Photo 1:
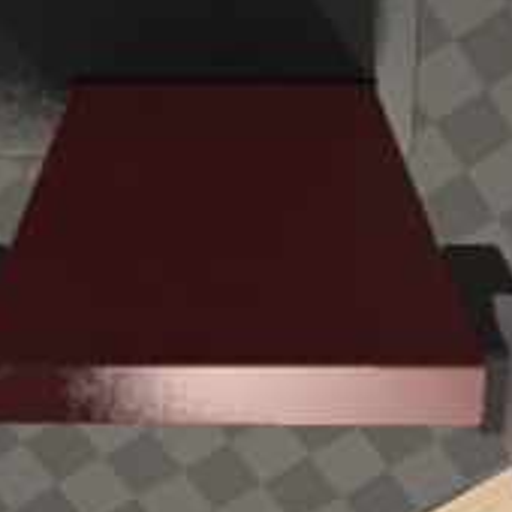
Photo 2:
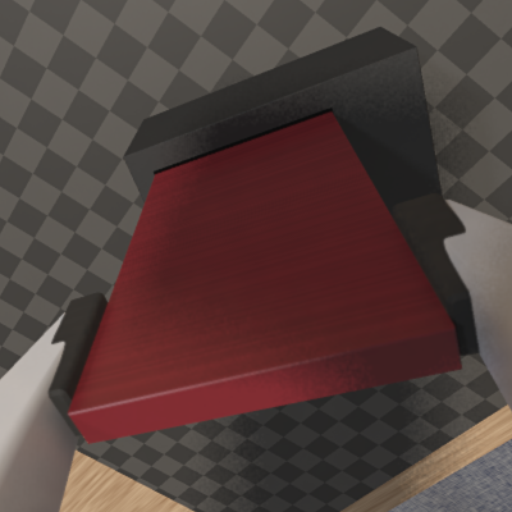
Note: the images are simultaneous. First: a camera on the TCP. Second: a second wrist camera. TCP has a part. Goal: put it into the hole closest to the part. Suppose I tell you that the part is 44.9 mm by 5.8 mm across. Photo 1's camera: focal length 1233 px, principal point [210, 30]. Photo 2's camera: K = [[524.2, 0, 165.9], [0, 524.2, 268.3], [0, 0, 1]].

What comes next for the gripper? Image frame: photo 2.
It's lined up and straight, so push it straight in.

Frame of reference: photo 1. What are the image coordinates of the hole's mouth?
[224, 98]

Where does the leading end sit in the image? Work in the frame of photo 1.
[224, 101]

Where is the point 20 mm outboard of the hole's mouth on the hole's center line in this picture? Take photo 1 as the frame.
[225, 143]

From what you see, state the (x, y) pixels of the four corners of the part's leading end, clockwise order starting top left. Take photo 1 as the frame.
[74, 83], [374, 83], [373, 120], [75, 120]

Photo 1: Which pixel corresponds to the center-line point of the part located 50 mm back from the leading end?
[224, 240]

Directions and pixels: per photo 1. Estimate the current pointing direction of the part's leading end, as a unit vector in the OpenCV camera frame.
[0.01, -0.25, 0.97]

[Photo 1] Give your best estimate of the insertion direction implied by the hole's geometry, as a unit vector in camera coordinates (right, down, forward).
[0.01, -0.25, 0.97]

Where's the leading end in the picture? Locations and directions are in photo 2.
[242, 155]

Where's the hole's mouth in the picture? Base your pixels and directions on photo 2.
[242, 153]

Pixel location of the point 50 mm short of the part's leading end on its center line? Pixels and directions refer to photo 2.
[244, 255]

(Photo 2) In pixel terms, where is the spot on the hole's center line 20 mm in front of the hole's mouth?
[242, 184]

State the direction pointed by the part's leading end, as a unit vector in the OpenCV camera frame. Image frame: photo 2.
[0.12, -0.52, 0.85]

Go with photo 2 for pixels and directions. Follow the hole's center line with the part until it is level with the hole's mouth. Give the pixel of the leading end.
[242, 153]

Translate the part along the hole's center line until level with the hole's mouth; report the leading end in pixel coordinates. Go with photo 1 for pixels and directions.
[224, 98]
